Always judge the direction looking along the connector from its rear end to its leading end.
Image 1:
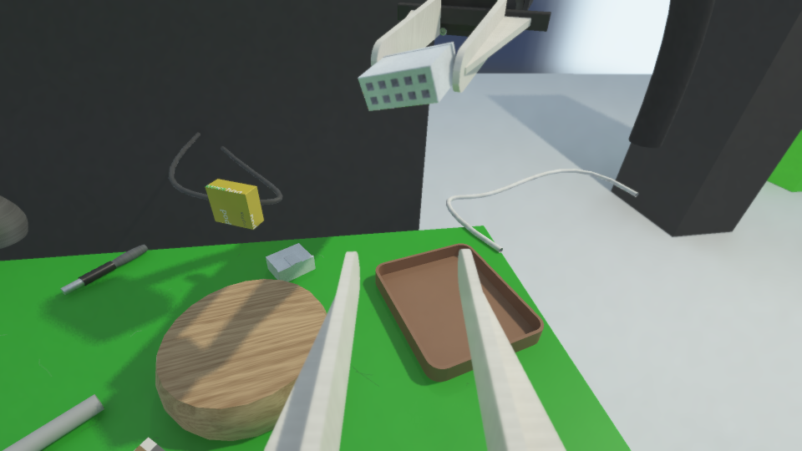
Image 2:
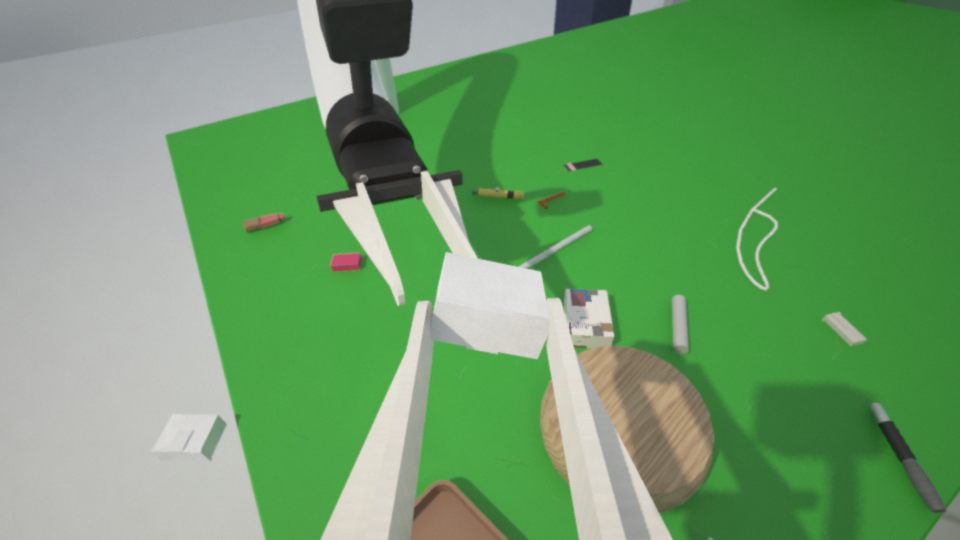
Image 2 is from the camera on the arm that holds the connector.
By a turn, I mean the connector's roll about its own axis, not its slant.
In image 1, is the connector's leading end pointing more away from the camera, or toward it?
Toward
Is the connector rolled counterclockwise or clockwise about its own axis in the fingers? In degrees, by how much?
15 degrees clockwise
